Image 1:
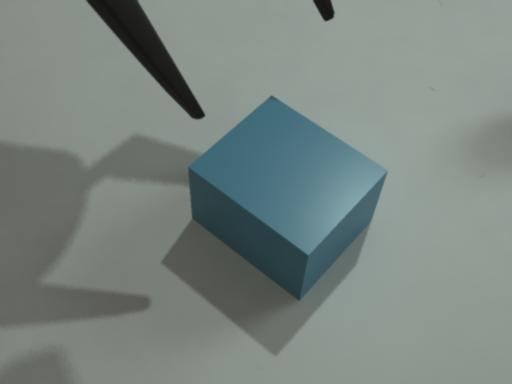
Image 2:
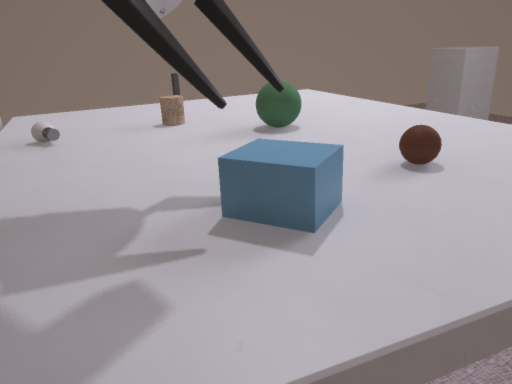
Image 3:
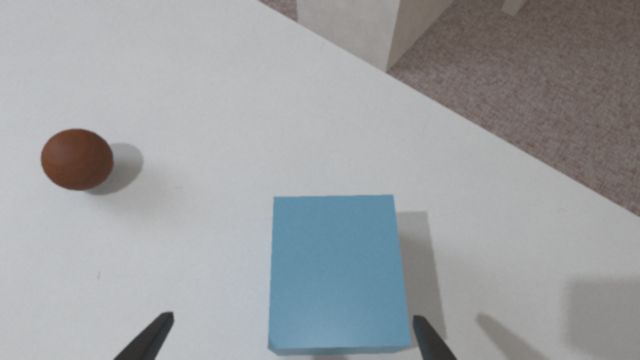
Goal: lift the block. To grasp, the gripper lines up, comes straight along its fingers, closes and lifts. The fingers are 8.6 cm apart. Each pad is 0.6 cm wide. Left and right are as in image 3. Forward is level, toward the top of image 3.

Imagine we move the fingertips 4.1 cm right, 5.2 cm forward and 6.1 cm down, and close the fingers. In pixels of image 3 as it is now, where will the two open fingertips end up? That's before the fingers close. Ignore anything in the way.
[299, 237] and [453, 239]

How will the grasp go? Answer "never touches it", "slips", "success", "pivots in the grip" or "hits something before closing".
hits something before closing
